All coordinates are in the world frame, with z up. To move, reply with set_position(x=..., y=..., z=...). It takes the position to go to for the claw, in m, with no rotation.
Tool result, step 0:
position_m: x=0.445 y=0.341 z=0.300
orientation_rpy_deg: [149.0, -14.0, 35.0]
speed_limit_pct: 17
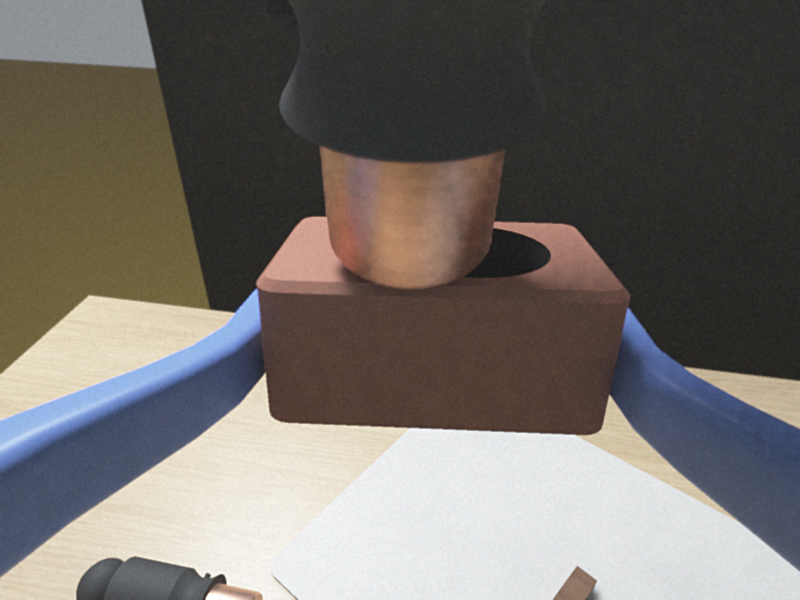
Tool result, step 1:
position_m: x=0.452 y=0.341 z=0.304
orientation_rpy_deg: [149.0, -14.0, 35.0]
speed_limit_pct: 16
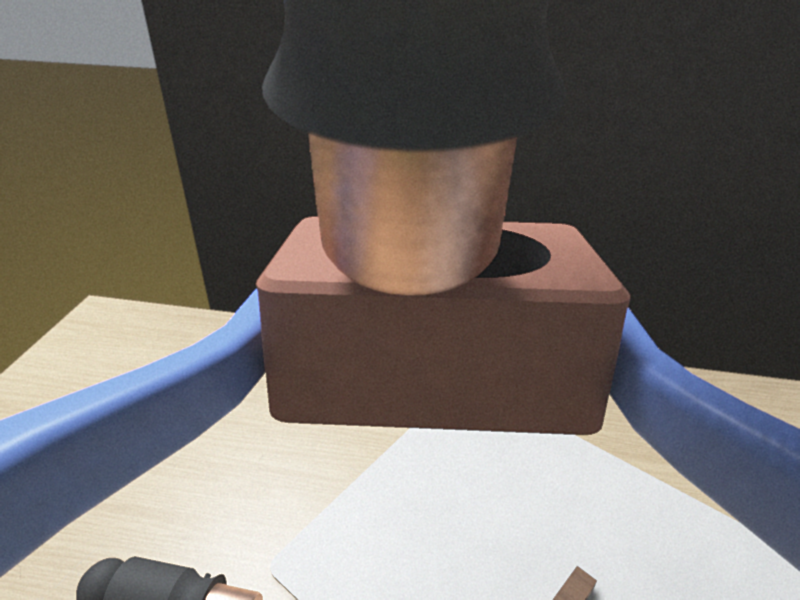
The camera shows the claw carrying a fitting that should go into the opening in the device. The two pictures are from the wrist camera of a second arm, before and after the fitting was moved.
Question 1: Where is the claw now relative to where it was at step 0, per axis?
x=0.007 y=0.000 z=0.004
